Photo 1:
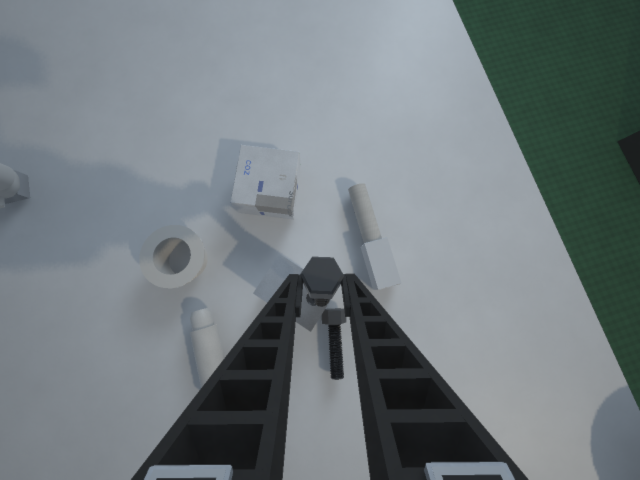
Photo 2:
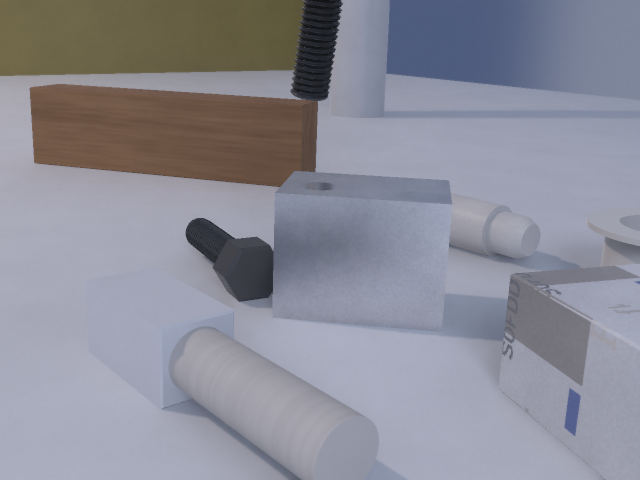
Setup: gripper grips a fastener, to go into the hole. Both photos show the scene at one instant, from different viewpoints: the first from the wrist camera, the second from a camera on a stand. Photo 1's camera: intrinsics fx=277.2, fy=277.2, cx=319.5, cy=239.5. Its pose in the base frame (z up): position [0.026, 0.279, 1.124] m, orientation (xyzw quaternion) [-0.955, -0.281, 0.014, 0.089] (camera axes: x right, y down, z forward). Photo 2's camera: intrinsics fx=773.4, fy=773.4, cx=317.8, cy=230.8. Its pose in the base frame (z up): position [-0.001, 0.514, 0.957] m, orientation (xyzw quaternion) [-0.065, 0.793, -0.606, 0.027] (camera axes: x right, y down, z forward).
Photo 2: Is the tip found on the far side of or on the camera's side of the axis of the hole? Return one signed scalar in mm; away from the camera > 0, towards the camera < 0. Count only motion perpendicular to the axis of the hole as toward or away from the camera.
-2
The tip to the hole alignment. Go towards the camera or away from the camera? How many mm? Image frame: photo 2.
Away, 2 mm
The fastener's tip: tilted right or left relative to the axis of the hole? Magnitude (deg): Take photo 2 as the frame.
Left, 6°
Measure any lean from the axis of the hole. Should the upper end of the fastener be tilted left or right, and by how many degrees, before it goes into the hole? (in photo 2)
Left, 6 degrees
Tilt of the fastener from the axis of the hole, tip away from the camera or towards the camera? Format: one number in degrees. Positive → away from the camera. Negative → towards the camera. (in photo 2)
12
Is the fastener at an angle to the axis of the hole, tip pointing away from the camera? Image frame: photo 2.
Yes
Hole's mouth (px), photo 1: (314, 297)
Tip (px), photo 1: (321, 298)
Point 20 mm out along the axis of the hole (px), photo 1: (314, 298)
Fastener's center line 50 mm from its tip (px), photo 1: (322, 277)
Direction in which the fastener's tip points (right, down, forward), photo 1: [-0.01, 0.40, 0.92]
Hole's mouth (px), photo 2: (319, 186)
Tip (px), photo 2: (309, 95)
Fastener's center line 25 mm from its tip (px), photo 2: (321, 12)
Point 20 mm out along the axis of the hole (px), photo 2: (321, 123)
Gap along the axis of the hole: 29 mm
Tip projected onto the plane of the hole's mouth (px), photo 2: (306, 187)
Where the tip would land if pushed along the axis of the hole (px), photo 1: (320, 297)
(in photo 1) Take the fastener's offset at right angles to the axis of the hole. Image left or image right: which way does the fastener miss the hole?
Image right
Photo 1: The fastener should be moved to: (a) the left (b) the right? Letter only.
a
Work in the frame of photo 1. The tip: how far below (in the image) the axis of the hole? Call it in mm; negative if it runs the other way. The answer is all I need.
0
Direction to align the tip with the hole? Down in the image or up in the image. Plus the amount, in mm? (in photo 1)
0 mm
